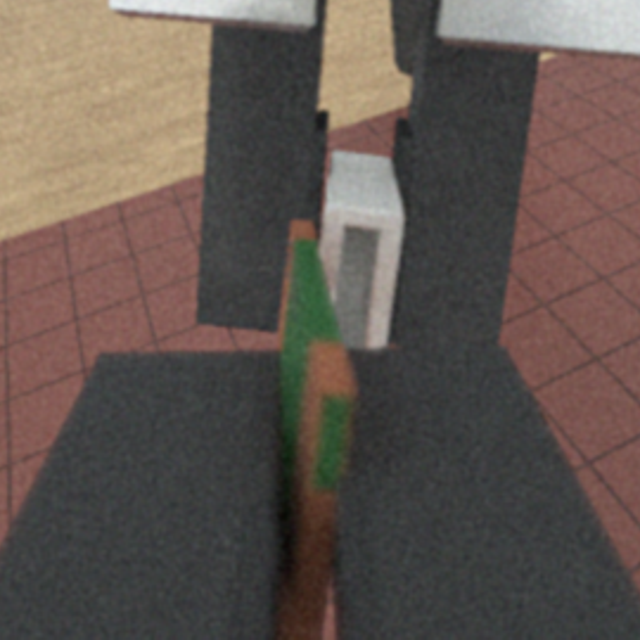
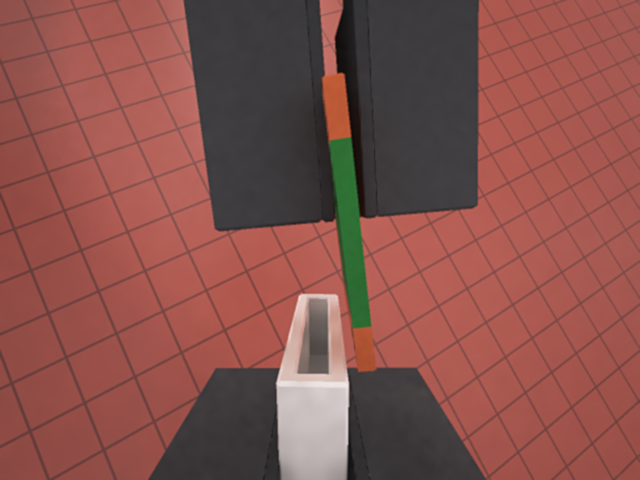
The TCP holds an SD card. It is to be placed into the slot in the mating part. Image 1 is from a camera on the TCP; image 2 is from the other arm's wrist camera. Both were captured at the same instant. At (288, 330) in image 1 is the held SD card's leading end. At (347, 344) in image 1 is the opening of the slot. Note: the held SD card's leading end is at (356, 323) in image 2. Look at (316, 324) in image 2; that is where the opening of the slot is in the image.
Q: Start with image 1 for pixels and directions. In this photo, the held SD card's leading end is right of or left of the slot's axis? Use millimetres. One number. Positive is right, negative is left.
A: -6.3

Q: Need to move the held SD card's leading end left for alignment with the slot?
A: no

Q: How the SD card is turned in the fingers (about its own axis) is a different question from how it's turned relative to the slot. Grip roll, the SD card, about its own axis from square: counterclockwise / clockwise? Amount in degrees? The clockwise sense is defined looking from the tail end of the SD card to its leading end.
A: clockwise, 7°

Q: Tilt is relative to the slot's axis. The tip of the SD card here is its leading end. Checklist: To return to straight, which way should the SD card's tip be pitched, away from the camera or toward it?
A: The tip should be pitched 2° toward the camera.

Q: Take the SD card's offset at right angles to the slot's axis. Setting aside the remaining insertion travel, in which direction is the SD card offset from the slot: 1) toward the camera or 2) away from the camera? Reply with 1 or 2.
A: 1

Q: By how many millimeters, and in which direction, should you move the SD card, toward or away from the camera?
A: 1.3 mm away from the camera

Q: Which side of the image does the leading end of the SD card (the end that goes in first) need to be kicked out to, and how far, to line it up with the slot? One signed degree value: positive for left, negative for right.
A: -8°

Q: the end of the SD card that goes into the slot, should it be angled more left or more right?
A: right

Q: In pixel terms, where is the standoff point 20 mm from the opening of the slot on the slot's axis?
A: (345, 475)

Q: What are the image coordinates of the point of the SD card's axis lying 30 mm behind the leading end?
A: (310, 552)

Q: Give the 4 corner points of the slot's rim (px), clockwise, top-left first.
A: (344, 226), (381, 231), (349, 455), (314, 450)

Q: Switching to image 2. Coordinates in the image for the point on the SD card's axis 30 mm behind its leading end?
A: (332, 121)

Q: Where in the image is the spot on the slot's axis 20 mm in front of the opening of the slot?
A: (315, 199)

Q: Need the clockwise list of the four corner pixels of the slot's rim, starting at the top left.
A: (308, 297), (327, 297), (329, 372), (296, 371)

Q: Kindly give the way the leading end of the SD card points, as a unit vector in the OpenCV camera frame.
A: [0.14, 0.97, 0.21]

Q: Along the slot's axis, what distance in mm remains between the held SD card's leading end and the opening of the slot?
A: 0.7 mm

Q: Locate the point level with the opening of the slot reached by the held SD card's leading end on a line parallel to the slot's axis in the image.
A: (356, 328)

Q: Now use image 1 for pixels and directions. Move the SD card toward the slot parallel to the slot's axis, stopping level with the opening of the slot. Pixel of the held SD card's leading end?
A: (289, 326)
